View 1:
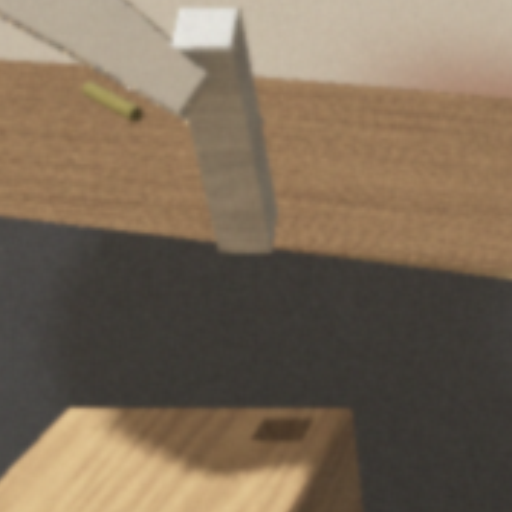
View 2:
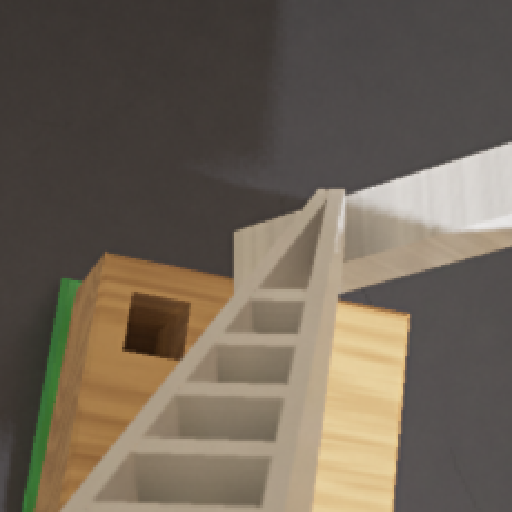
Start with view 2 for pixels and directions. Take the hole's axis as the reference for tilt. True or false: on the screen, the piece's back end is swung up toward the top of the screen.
True

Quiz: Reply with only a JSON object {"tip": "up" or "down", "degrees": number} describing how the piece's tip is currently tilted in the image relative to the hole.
{"tip": "down", "degrees": 5}

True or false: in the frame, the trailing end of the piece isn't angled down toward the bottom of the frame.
True

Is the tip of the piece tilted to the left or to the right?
The tip is tilted to the left.

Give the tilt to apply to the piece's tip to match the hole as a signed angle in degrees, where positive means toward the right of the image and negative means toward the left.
+34°

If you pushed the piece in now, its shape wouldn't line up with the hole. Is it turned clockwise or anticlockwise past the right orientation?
It's turned anticlockwise past it.

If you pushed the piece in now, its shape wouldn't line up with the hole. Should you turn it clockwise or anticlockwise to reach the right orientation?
Turn it clockwise.

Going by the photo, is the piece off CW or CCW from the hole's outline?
It's off 4° CCW.

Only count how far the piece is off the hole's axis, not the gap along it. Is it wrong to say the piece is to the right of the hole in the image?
No
